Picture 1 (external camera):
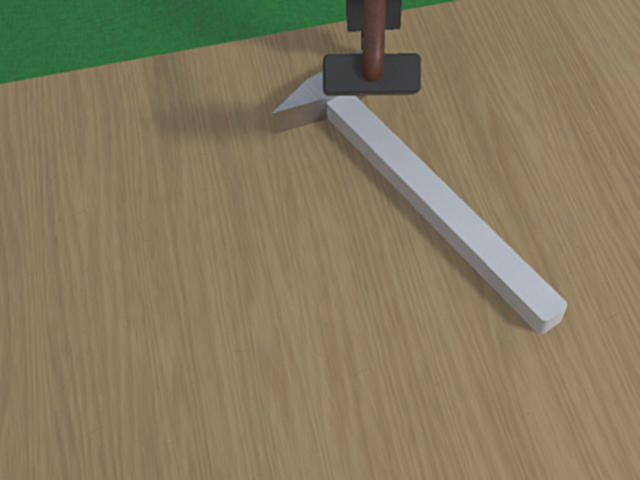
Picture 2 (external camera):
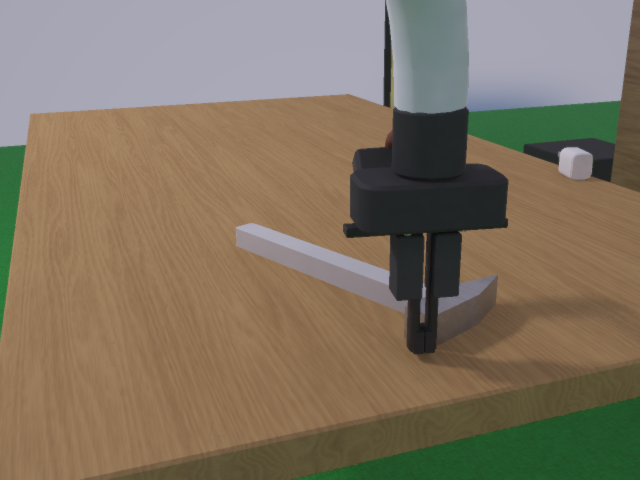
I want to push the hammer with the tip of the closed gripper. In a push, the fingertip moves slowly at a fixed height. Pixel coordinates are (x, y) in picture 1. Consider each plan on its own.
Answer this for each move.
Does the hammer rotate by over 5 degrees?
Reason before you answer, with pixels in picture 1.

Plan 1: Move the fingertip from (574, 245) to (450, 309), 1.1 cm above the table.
Center of mass: (346, 105)
Looking along the push, its line passes 18.8 cm left of the center of mass.
Pushing on the left turns it clockwise.
Answer: Yes

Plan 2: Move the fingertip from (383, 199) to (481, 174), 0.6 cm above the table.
Center of mass: (346, 105)
Looking along the push, its line passes 8.9 cm right of the center of mass.
Pushing on the right turns it counterclockwise.
Answer: Yes
